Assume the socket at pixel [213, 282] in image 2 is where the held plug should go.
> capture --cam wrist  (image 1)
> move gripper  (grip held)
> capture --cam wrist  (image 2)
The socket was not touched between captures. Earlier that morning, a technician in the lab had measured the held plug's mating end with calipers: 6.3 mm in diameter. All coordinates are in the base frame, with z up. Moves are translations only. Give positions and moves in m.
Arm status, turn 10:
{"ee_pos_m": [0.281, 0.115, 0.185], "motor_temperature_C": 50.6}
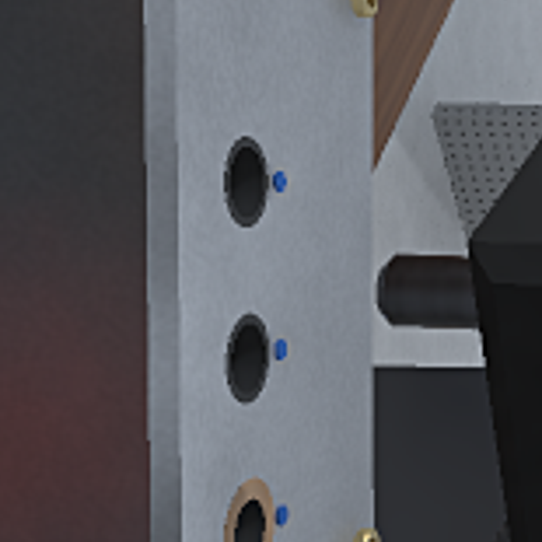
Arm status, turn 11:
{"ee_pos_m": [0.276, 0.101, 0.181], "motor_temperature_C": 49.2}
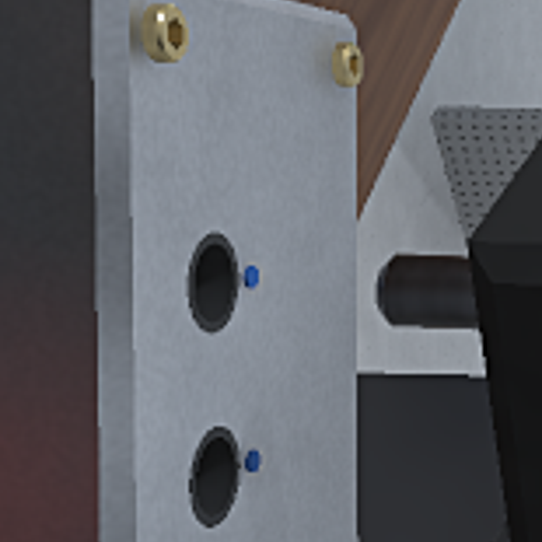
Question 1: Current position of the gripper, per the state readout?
[0.276, 0.101, 0.181]

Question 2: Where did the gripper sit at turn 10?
[0.281, 0.115, 0.185]

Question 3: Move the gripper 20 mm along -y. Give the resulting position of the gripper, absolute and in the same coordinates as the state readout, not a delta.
[0.276, 0.081, 0.181]

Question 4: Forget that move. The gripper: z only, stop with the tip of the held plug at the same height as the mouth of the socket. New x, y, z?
[0.276, 0.101, 0.168]
